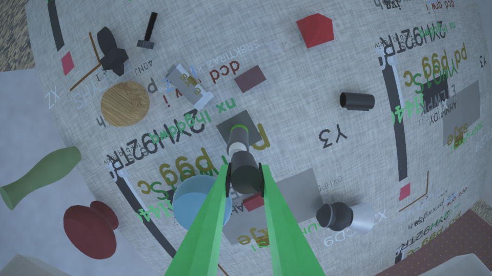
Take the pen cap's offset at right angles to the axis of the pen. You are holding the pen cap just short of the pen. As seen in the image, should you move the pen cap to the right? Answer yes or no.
No
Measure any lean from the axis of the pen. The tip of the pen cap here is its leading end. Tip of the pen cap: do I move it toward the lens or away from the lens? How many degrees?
Toward the lens, 9°
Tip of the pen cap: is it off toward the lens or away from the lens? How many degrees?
Away from the lens, 9°
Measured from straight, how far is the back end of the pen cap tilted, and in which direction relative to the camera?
9°, toward the camera
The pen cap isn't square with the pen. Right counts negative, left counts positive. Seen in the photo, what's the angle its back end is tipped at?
-3°
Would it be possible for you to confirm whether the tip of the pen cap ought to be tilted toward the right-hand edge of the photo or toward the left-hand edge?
It ought to be tilted toward the right-hand edge.
